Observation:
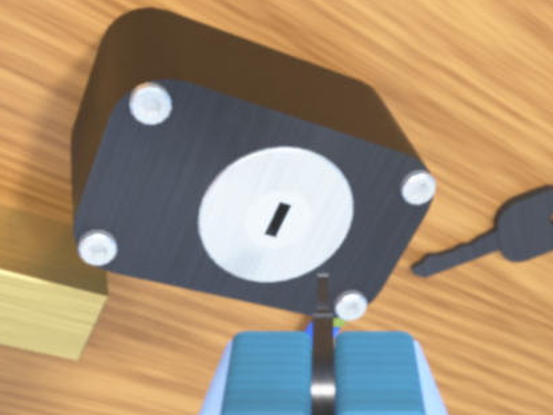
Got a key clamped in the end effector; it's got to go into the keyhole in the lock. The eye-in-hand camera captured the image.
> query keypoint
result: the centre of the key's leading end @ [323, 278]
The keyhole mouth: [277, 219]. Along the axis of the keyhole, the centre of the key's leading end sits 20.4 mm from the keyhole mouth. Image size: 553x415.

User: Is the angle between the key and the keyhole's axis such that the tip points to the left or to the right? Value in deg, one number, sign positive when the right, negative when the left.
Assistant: +11
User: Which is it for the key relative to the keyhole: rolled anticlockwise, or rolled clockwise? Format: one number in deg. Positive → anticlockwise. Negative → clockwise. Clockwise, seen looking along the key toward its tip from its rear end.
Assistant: +25
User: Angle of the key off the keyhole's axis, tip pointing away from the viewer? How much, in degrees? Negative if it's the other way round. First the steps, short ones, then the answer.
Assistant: Tip at [323, 278]
30 mm back along its center line: [323, 377]
If it were straight, that would be at [370, 397]
The difference has a component of 29.8 px toward the viewer
At about 4.62 px/mm, that's 29.8 / 4.62 = 6.5 mm
Its rear end leans asin(6.5 / 30) = 13° that way, so its tip points away from the viewer
So: +13
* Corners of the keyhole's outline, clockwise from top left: [279, 201], [291, 204], [275, 237], [263, 234]
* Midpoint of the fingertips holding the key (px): [323, 403]
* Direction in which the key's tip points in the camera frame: [0.00, -0.50, 0.86]
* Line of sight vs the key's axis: 29 degrees
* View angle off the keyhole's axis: 35 degrees
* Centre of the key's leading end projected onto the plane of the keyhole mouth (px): [298, 216]
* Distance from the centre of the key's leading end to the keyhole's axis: 4.0 mm
